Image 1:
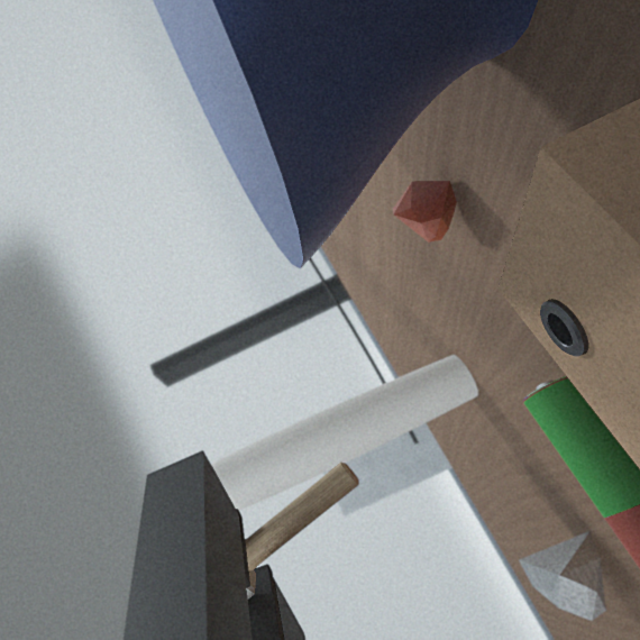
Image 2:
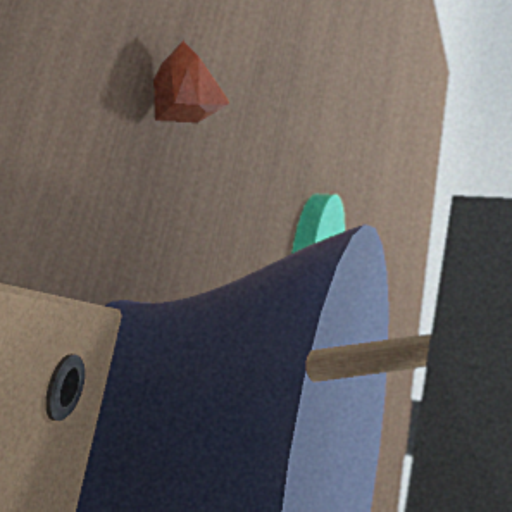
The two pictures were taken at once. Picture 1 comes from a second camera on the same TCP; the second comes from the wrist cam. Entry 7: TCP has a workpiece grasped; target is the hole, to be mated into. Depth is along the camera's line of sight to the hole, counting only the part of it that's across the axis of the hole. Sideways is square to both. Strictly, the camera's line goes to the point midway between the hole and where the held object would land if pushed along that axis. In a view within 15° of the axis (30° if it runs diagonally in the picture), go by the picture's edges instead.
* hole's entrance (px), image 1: (558, 330)
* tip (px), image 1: (352, 471)
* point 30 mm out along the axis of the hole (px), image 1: (372, 416)
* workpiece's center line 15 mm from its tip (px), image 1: (278, 530)
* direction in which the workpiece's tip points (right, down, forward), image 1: [0.74, -0.66, -0.12]
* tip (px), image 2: (310, 366)
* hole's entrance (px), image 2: (70, 387)
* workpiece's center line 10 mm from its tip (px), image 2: (377, 357)
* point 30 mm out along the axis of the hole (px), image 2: (269, 405)
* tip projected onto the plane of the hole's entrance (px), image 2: (65, 345)
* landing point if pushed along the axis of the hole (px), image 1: (571, 371)
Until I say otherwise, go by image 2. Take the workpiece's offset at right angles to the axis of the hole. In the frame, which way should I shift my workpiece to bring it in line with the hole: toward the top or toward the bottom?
bottom
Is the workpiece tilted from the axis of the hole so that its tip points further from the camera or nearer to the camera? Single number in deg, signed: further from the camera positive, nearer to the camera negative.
12
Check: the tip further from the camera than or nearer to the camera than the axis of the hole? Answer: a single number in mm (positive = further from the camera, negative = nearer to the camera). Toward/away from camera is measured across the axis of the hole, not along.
-4.9
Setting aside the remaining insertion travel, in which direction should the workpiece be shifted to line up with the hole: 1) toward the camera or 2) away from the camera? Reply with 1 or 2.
2
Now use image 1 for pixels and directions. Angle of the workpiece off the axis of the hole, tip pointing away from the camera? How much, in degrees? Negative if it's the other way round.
-8
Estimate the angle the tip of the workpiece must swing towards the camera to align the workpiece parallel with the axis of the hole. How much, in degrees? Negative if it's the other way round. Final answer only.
-8
